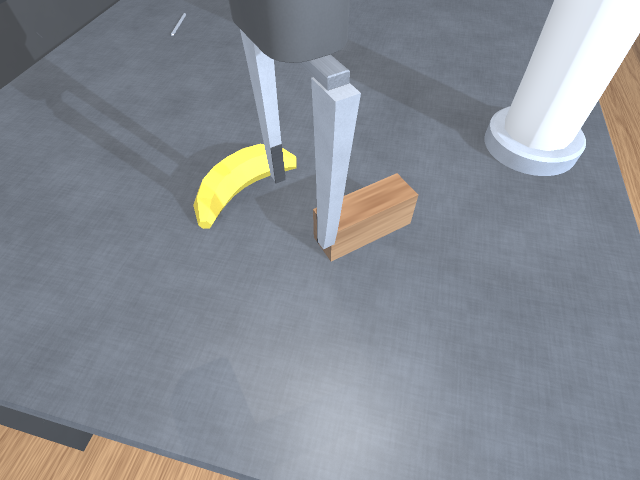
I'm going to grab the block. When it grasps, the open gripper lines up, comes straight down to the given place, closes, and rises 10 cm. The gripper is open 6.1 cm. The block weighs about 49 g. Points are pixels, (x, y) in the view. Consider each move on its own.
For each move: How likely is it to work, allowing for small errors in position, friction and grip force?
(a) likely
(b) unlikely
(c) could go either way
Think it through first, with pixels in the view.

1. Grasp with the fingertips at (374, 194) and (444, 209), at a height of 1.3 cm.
Way in: clear.
The fingers overlap it by 2.3 cm from their tips.
They meet a corner or a slope.
That's too steep for friction to hold.
Answer: b

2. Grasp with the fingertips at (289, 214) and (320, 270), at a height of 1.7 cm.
Way in: clear.
Between the pads: nothing. They close 0.9 cm to the side of it.
Answer: b

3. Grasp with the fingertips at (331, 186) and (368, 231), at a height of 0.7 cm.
Way in: a finger hits the block at (377, 207).
Answer: b

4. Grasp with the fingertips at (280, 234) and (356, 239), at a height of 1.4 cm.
Way in: a finger hits the block at (359, 218).
Answer: b
